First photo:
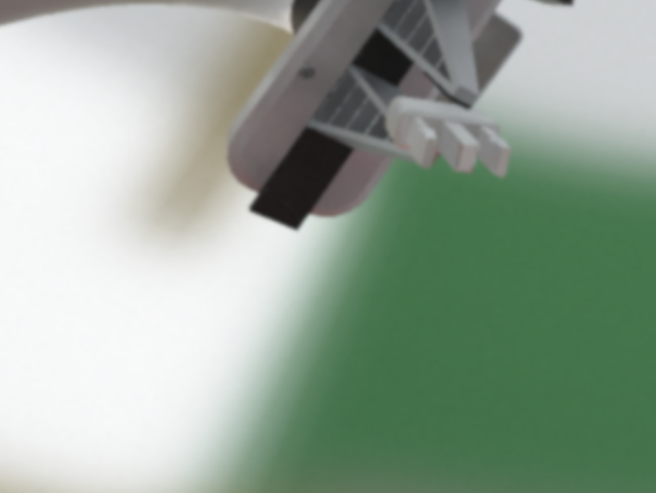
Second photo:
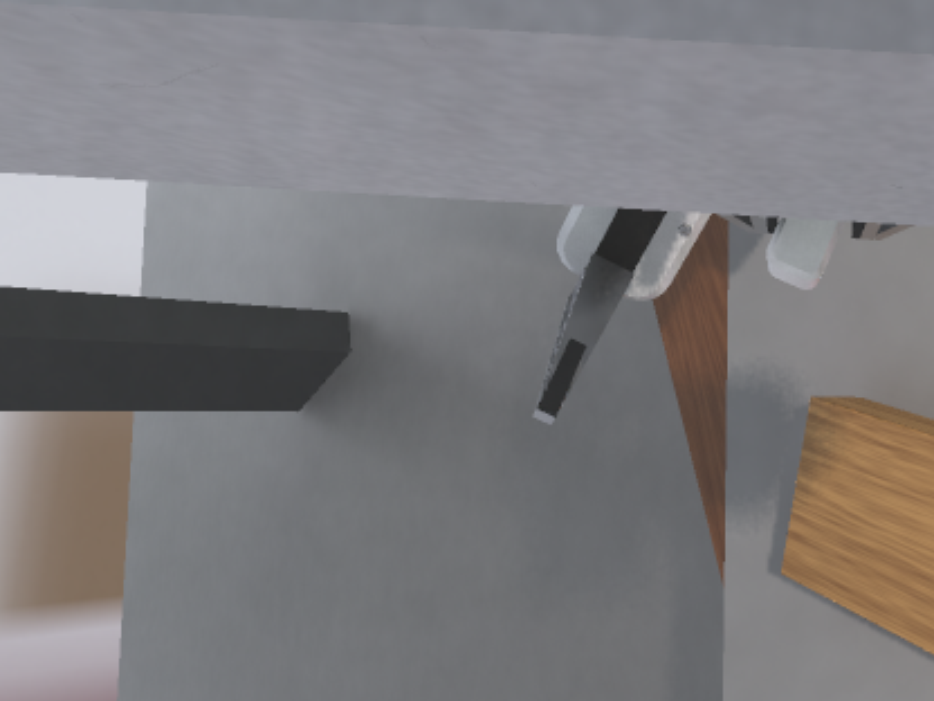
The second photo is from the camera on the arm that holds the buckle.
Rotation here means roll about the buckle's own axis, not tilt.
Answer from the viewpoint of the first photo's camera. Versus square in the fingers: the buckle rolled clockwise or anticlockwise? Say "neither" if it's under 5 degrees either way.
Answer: Anticlockwise
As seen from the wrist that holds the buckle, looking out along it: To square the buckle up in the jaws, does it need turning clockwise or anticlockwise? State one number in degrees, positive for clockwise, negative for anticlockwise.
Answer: -19.8
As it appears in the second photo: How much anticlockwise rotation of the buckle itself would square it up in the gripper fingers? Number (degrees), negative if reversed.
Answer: 19.8
